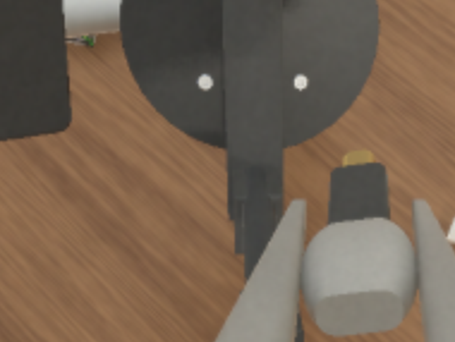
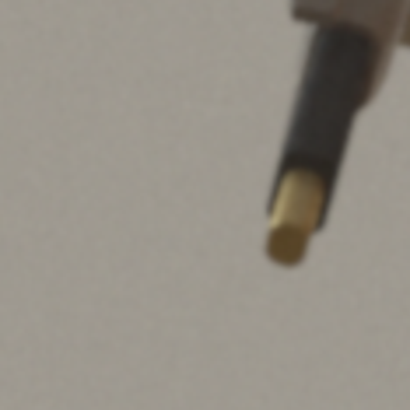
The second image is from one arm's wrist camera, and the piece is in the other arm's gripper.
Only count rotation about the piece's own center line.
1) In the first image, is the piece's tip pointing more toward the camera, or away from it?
Away
